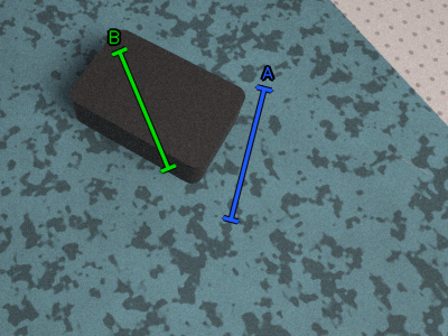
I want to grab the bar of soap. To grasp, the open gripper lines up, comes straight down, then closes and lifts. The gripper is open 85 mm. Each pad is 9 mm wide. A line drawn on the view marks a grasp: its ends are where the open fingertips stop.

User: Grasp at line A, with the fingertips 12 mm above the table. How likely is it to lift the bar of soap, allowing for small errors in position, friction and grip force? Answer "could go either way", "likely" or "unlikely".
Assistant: unlikely
